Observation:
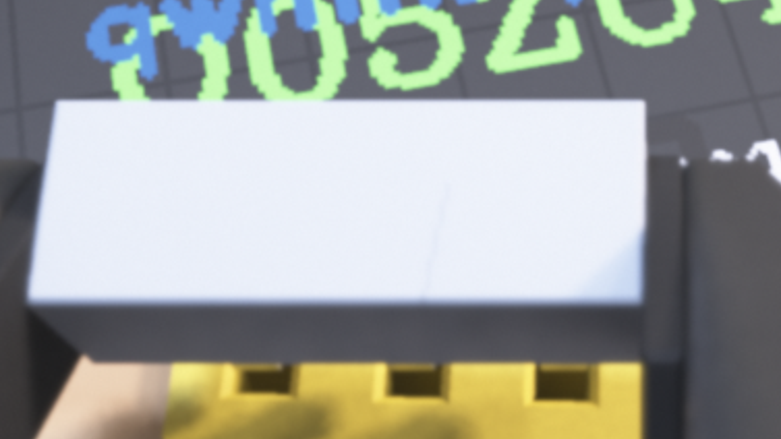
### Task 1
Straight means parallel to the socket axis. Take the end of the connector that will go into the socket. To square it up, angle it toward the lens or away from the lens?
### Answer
Toward the lens
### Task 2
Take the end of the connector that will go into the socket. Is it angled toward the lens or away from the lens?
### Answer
Away from the lens
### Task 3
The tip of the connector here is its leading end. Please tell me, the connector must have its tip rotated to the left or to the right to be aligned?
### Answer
To the left.
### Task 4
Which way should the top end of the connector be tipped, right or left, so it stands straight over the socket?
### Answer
It should be tipped right.
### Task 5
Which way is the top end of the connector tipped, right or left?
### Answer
It's tipped left.
